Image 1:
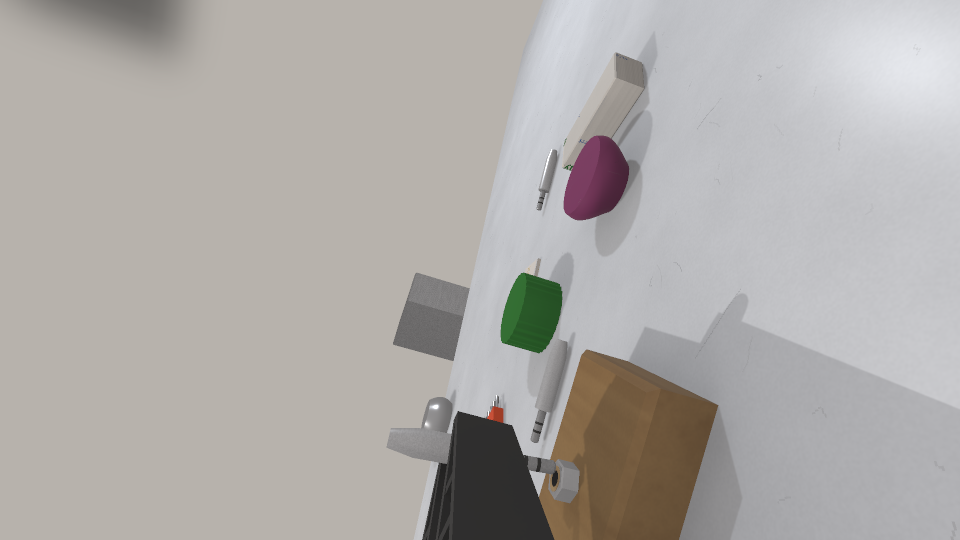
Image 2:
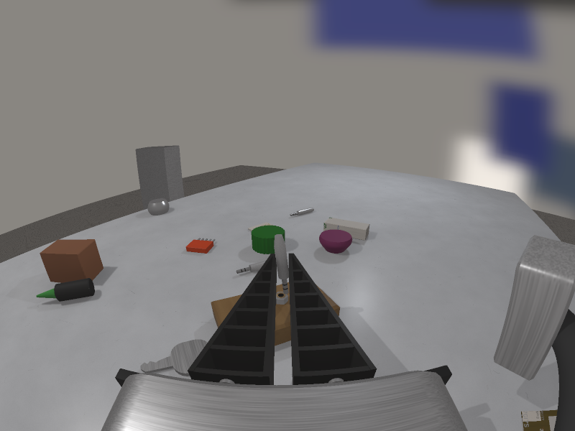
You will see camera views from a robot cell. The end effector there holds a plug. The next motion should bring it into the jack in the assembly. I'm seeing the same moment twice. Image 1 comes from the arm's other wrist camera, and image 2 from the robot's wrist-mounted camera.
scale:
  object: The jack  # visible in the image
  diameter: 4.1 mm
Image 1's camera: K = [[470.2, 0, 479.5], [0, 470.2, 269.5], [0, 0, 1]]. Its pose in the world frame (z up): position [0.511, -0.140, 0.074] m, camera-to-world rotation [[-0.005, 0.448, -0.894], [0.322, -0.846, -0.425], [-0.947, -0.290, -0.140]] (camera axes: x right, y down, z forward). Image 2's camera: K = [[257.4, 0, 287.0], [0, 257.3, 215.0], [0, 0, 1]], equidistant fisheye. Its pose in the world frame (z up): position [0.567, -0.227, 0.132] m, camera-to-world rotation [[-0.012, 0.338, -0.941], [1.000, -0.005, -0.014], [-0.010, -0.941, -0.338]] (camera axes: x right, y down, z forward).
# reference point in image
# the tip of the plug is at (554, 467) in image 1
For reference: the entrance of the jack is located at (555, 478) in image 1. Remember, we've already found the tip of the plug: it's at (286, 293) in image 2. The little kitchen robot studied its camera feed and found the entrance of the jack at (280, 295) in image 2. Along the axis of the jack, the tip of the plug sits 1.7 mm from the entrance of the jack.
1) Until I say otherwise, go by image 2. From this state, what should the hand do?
Swing the plug's tail end 5.4° right, pivoting on its leading end. Move the plug 3.6 mm left. Then push it straight in.
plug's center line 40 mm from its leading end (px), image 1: (404, 440)
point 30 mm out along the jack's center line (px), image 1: (447, 452)
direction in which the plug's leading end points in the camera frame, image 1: [0.97, 0.21, 0.09]
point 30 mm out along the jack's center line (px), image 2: (279, 257)
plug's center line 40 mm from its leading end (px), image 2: (279, 241)
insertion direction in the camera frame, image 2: [0.01, 0.94, 0.34]
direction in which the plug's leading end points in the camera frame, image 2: [0.10, 0.94, 0.33]
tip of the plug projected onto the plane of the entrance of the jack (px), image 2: (286, 295)
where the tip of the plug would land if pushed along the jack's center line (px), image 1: (560, 469)
